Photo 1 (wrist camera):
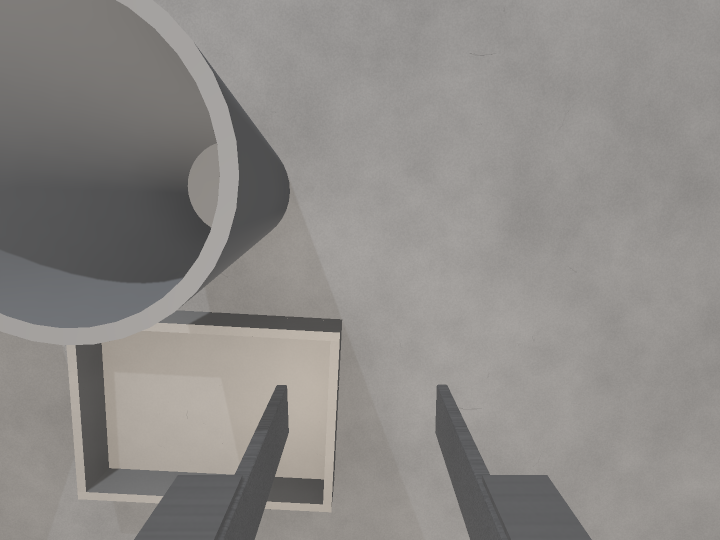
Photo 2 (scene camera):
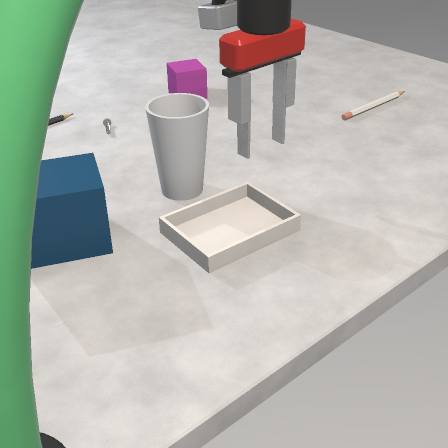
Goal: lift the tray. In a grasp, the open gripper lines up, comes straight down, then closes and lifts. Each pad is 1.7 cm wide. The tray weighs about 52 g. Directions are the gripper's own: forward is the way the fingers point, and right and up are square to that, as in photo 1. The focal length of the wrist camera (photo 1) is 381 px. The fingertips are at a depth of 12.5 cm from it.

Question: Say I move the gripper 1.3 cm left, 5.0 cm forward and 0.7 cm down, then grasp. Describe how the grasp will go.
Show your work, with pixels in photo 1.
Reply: Open fingertips: (281, 365) and (385, 365)
Their height above the table: 1.2 cm
Way in: clear.
The fingers overlap it by 0.7 cm from their tips.
Width at the pads: 0.4 cm
Once gripped, the pads press on it head-on.
Weight: about 52 g
Center of mass: (215, 403), 6.3 cm horizontally from the middle of where it's gripped
The pads can hold that.
Answer: It's held firmly, and lifts cleanly.
